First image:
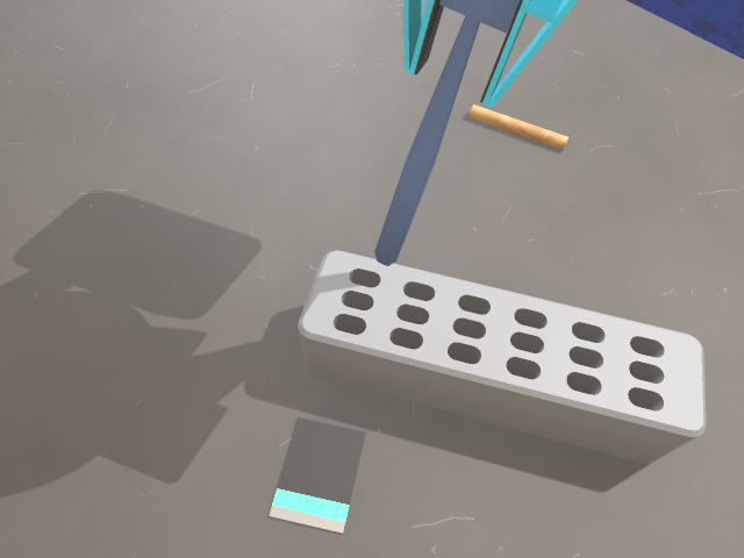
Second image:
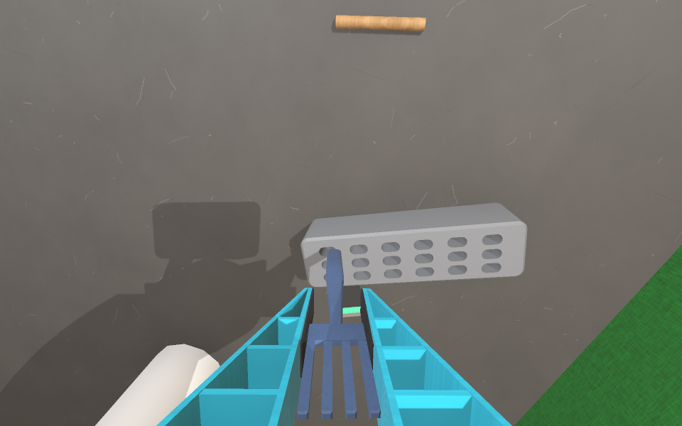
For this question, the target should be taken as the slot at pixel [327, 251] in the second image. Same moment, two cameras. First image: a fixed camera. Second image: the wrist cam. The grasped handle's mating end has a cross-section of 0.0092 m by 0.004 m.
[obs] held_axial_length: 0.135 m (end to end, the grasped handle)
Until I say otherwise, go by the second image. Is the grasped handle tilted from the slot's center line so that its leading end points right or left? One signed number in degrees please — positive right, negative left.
-4

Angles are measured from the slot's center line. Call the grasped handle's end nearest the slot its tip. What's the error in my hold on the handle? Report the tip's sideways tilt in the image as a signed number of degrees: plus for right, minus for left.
-4°

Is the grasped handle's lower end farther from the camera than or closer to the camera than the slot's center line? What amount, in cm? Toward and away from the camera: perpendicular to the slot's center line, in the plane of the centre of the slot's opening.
0.63 cm closer

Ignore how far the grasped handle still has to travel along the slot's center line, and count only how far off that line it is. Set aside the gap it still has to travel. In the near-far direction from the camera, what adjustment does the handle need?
Move it farther from the camera.

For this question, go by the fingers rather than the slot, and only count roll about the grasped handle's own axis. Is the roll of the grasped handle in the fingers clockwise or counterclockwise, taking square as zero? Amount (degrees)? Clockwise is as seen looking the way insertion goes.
0°

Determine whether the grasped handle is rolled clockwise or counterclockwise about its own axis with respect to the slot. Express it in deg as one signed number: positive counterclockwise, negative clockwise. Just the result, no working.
-8

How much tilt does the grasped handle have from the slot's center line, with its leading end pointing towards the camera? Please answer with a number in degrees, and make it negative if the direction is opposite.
-14

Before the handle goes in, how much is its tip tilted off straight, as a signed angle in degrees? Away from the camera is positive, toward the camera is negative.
+14°
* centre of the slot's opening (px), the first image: (365, 278)
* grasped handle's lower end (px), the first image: (383, 261)
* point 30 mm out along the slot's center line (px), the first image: (365, 232)
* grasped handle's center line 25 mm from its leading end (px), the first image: (400, 215)
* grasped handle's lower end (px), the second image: (334, 250)
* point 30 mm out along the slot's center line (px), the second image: (320, 274)
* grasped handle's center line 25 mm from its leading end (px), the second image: (334, 262)
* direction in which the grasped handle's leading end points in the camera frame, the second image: [-0.03, -0.14, 0.99]
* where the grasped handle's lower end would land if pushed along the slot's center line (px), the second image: (335, 245)
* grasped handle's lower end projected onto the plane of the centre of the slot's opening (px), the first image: (382, 272)
